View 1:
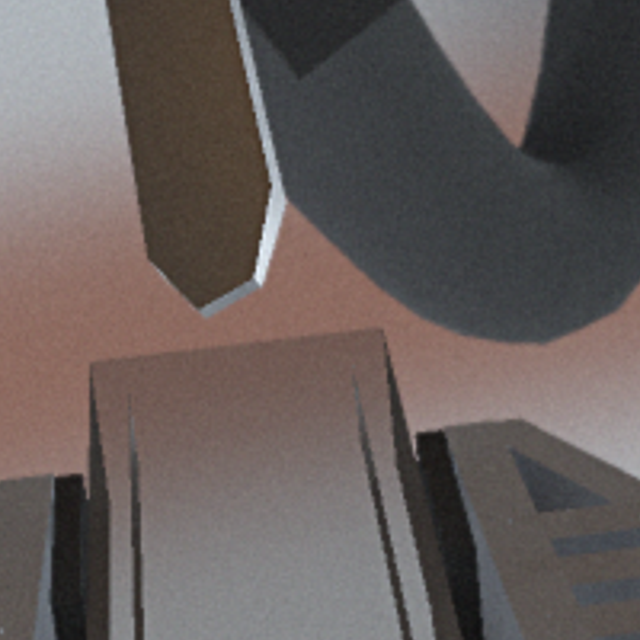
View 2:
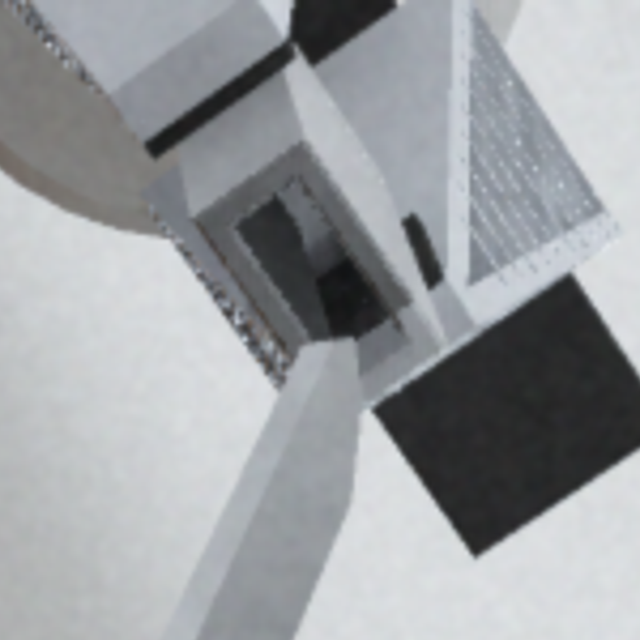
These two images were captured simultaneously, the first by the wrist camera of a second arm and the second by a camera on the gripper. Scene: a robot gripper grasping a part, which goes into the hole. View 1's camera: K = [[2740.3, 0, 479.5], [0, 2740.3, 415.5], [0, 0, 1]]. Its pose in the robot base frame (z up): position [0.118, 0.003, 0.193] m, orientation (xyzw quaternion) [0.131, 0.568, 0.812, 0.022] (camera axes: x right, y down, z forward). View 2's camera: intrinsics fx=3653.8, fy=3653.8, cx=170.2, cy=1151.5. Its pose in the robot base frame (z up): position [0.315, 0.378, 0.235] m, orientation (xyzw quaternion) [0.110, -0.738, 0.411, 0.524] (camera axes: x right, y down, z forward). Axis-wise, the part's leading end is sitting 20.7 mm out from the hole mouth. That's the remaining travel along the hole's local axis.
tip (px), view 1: (229, 298)
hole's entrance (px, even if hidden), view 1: (244, 411)
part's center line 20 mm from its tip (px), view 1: (198, 137)
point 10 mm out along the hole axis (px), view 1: (237, 351)
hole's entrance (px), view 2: (322, 287)
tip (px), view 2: (351, 371)
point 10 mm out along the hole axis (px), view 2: (334, 328)
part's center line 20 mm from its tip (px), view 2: (289, 509)
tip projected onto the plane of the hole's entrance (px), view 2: (325, 283)
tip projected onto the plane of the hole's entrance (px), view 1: (243, 415)
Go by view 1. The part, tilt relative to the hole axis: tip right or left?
right
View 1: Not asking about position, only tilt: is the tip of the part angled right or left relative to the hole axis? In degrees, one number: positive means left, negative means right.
-3
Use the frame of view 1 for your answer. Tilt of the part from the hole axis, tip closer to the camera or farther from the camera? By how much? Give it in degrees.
17° farther
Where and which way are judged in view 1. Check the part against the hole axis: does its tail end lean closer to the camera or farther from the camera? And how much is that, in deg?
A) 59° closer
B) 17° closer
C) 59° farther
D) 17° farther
B
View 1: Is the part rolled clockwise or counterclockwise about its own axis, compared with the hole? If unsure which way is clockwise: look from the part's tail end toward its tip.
clockwise
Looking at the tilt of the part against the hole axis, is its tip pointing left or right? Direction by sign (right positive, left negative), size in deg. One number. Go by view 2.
17
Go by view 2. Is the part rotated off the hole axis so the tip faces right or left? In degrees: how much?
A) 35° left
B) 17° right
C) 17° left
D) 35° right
B
